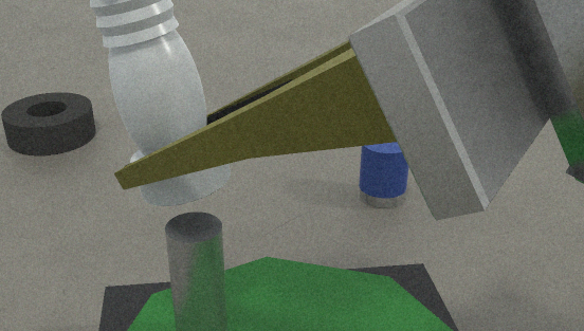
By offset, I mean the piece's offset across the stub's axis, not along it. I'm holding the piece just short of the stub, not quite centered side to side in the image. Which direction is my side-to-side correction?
Rightward.
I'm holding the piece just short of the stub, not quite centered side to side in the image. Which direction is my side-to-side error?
Leftward.
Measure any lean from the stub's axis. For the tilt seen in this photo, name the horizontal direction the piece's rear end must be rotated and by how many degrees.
Right, 11°
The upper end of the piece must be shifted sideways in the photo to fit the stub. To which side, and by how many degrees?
Right, 11°
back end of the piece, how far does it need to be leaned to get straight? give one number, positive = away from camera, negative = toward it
-6°
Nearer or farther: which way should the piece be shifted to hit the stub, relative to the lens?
Nearer
